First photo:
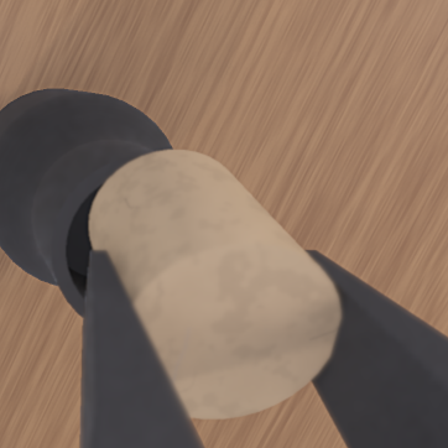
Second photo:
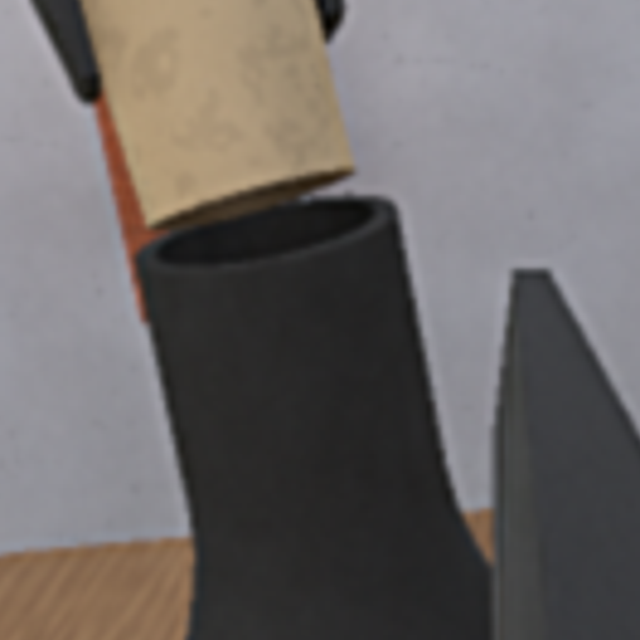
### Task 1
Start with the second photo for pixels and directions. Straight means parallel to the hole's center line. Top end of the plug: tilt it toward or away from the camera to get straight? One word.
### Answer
toward

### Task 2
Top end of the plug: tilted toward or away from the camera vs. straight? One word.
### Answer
away

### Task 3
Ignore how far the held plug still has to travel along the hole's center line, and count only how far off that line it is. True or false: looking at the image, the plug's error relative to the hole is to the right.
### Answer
False

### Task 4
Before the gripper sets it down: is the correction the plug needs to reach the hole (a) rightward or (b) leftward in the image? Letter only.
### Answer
a

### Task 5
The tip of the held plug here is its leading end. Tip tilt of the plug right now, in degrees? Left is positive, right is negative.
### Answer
-4.2°

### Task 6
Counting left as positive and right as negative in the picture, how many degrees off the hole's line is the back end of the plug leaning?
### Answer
4.2°

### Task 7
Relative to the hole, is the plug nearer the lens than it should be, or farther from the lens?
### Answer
Nearer
